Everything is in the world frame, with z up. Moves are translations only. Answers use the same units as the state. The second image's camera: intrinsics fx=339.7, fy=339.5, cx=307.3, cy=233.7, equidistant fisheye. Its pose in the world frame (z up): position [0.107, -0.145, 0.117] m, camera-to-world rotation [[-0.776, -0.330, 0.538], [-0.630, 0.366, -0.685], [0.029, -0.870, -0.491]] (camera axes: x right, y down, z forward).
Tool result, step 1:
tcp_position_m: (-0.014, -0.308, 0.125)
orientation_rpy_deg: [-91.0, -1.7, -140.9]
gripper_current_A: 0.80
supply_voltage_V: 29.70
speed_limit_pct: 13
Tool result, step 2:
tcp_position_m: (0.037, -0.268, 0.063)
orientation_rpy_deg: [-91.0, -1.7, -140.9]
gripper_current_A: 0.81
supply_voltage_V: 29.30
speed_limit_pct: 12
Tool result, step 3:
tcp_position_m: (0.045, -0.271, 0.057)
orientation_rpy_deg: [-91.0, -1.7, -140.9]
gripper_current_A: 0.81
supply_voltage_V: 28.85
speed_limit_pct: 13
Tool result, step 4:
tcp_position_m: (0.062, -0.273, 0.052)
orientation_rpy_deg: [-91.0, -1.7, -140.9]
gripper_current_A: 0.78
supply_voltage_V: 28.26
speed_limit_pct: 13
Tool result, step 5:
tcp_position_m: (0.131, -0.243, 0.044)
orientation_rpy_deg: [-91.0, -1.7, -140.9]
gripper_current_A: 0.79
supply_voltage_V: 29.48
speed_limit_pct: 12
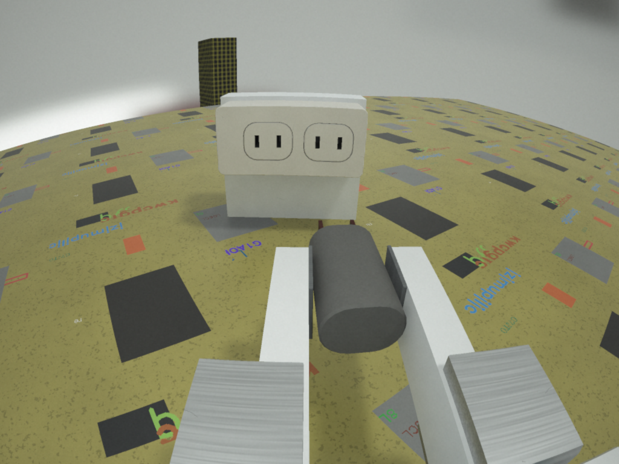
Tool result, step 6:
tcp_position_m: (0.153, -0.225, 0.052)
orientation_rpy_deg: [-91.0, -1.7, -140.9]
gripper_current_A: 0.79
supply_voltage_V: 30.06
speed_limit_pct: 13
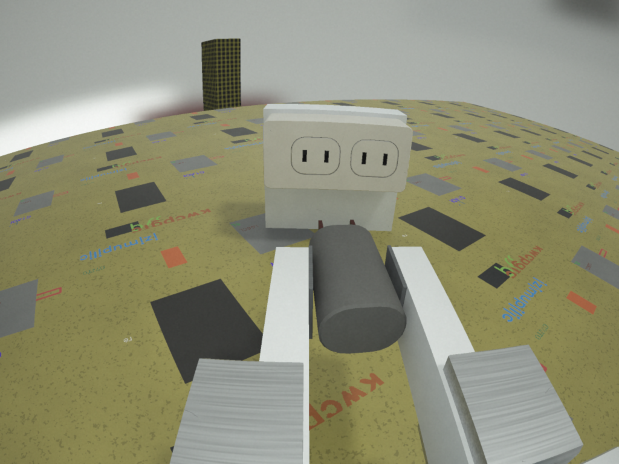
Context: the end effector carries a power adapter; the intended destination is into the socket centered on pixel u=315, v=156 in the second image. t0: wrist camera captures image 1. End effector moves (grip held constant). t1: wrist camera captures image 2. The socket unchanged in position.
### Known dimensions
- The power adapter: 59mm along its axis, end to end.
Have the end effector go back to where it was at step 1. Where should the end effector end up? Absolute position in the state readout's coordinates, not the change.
(-0.014, -0.308, 0.125)

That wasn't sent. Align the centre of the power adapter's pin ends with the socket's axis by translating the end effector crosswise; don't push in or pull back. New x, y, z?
(0.158, -0.221, 0.060)
